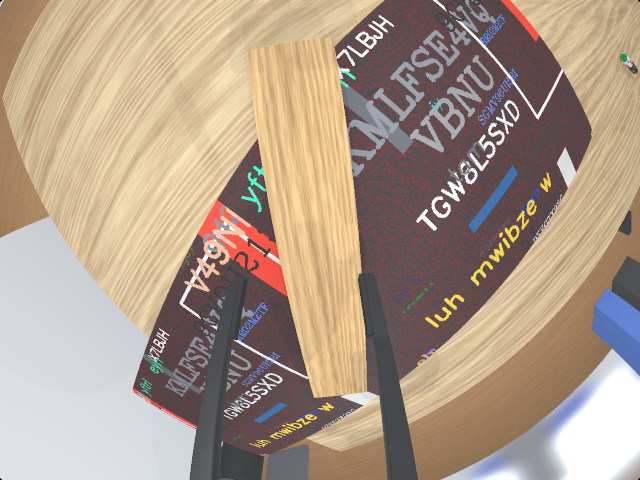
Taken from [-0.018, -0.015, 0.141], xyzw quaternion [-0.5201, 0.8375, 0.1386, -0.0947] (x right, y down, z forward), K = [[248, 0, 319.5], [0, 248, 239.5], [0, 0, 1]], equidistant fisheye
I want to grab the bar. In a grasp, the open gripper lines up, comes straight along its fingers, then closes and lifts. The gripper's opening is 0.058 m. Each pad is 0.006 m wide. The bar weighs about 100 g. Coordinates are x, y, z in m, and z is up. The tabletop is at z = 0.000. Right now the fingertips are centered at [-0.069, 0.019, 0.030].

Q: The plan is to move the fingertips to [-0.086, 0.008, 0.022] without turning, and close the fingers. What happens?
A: The fingers miss it, and close on air.
